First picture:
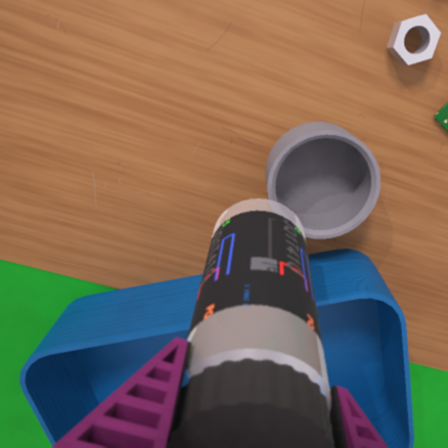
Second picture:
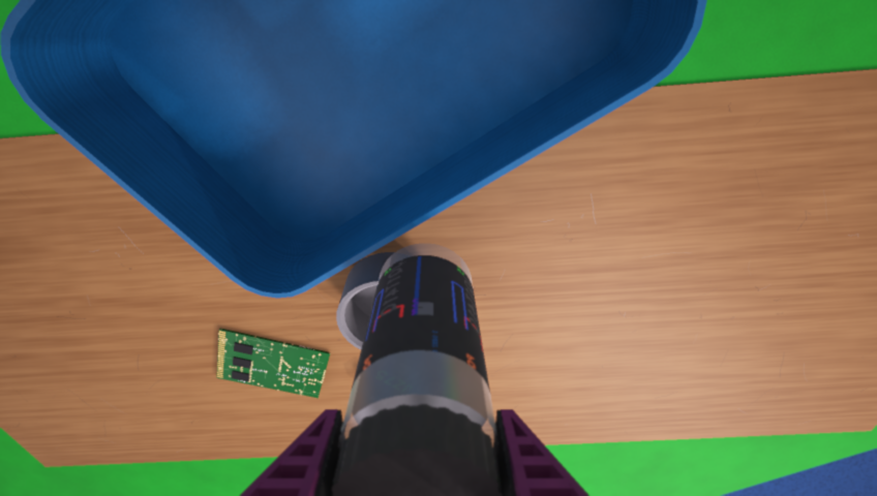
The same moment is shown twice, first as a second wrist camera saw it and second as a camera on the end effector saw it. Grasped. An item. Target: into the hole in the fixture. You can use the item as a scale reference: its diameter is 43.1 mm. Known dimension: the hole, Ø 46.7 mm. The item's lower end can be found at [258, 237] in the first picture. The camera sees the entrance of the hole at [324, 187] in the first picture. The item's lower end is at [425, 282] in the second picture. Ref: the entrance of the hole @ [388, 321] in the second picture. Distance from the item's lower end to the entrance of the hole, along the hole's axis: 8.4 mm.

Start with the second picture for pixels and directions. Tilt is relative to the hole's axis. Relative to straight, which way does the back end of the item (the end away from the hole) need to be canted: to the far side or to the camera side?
Far side
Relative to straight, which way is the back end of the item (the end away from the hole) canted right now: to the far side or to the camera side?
Camera side
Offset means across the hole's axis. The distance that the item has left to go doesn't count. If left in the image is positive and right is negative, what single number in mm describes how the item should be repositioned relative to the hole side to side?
+16.8 mm
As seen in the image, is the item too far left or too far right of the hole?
Too far right
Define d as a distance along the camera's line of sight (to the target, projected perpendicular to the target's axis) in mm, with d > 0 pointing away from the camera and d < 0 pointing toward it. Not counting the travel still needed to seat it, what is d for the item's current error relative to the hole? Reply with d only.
-34.5
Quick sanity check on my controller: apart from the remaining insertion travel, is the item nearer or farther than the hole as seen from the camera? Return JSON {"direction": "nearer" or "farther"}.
{"direction": "nearer"}
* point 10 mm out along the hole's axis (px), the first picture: [328, 194]
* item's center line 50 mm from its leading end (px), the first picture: [256, 309]
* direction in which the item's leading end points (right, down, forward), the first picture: [0.00, -0.45, 0.89]
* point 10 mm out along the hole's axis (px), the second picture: [386, 335]
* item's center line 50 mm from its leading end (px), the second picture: [422, 355]
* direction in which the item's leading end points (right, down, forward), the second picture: [0.00, -0.45, 0.89]
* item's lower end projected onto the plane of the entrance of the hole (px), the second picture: [425, 272]
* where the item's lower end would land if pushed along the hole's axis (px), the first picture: [258, 230]
